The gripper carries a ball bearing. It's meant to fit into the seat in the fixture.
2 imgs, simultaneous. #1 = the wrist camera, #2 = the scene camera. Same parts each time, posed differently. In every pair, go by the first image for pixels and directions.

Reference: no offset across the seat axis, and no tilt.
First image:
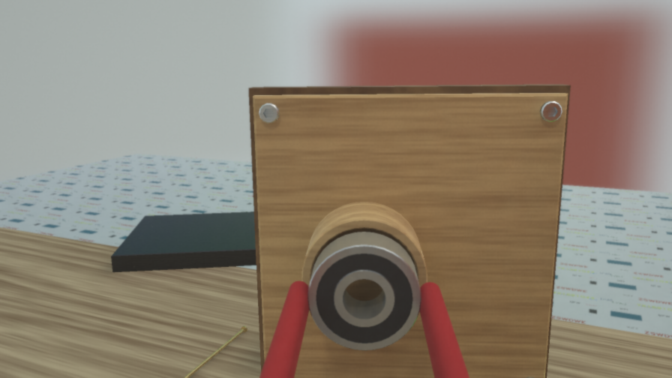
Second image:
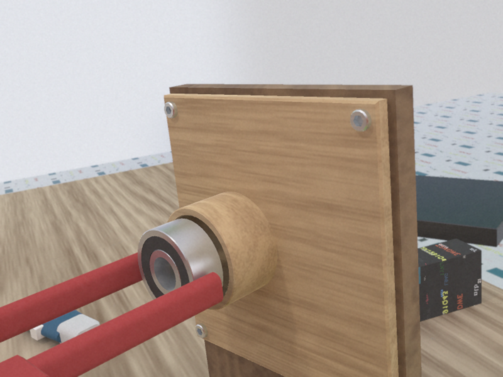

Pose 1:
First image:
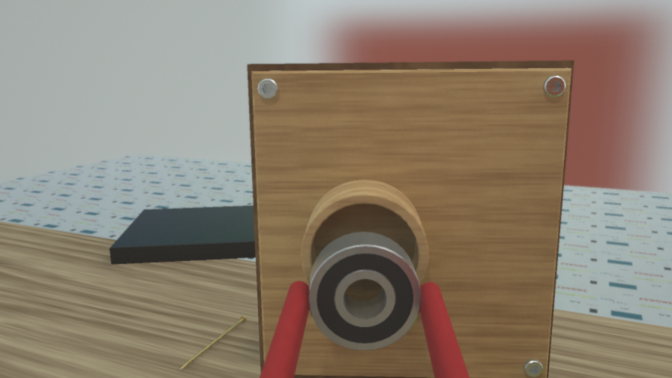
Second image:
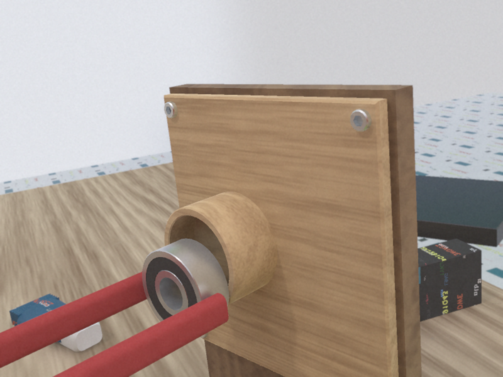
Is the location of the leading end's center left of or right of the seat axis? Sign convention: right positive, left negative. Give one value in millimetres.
0

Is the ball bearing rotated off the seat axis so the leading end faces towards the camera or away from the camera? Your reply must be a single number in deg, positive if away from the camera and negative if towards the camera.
0

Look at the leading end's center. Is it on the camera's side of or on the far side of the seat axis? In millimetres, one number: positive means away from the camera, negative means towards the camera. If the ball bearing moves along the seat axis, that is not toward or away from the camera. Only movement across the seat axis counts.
8
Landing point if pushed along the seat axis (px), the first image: (362, 281)
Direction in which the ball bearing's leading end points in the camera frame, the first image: [0.00, -0.22, 0.98]
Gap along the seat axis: 1 mm

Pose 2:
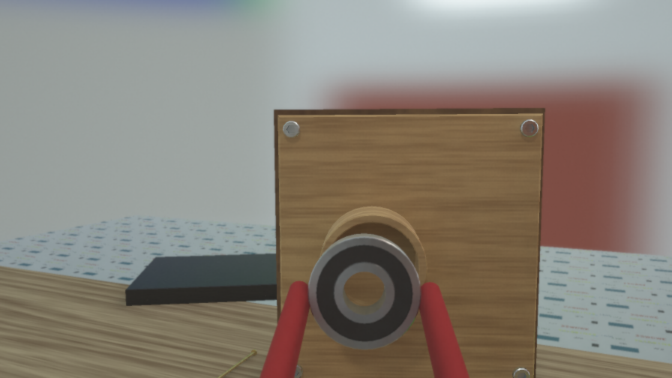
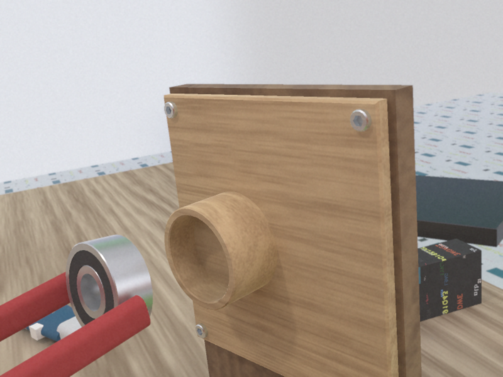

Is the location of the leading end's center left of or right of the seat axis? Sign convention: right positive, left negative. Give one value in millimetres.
-3

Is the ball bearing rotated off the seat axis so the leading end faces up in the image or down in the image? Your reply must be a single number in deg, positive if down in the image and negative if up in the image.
7

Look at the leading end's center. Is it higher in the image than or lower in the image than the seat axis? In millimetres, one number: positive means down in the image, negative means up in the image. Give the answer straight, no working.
-2
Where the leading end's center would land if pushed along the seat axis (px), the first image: (363, 263)
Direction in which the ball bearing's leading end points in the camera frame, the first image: [0.04, 0.01, 1.00]
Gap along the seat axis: 29 mm

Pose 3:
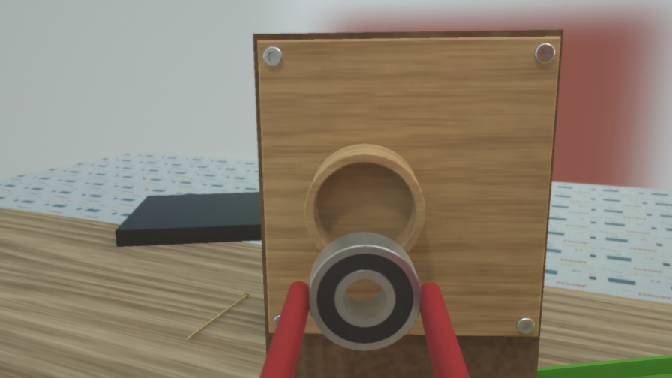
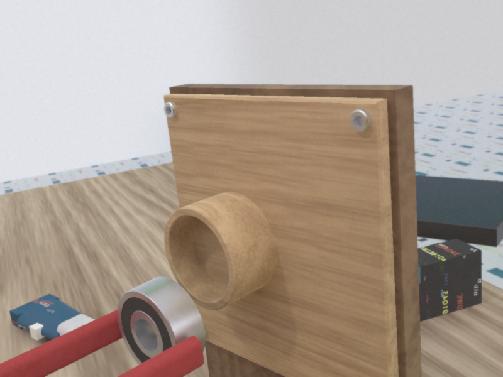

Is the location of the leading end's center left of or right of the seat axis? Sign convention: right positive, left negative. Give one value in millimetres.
0

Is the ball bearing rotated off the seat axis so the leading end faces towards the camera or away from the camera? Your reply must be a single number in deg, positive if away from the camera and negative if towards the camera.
0

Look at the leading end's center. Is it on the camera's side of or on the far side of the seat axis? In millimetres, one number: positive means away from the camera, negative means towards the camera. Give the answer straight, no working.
18
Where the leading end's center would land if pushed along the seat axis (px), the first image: (363, 266)
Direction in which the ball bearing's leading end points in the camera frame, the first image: [0.00, -0.22, 0.98]
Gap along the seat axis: 13 mm
